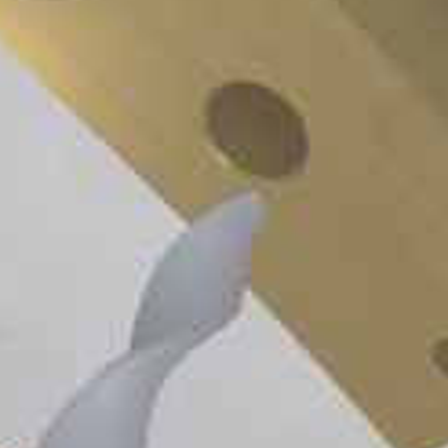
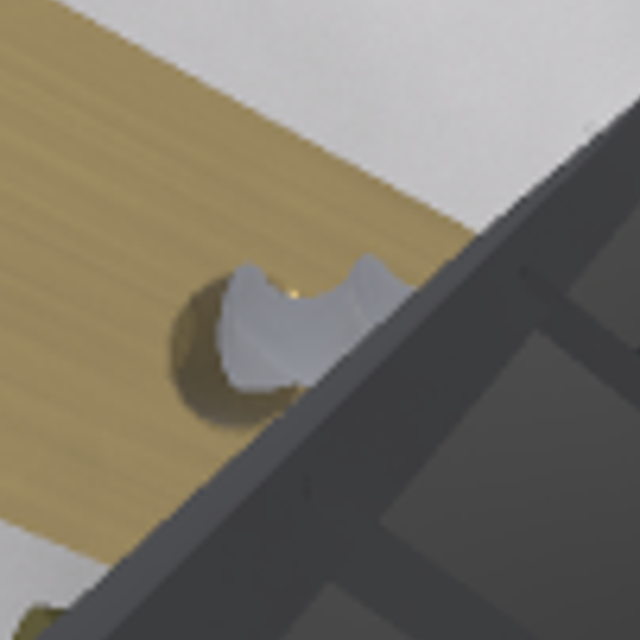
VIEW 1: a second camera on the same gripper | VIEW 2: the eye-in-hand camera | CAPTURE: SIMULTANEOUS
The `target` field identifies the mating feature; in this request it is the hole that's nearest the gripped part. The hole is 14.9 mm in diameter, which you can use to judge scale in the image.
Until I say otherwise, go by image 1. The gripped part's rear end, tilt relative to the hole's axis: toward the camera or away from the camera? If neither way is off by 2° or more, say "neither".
away
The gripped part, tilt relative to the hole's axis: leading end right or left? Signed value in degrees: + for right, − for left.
-5
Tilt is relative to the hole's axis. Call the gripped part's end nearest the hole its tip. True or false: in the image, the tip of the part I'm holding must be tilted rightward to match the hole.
True
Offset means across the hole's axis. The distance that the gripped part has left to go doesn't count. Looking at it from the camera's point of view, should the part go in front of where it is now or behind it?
front
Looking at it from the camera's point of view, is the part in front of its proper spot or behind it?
behind
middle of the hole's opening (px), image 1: (254, 133)
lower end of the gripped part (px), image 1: (242, 218)
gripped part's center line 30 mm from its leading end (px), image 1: (141, 377)
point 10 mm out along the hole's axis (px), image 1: (221, 169)
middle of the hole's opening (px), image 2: (243, 353)
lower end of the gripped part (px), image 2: (246, 326)
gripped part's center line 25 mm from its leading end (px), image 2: (348, 327)
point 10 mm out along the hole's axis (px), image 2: (285, 362)
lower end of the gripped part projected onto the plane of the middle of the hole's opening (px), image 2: (194, 316)
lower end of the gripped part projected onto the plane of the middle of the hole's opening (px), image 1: (281, 170)
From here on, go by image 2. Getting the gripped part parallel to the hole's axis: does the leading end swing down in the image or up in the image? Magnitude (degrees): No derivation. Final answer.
up, 3°
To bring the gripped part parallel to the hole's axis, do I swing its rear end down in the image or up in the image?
down
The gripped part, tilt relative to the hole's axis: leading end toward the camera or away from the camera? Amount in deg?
away, 5°
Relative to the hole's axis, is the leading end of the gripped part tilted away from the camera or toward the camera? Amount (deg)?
away, 5°
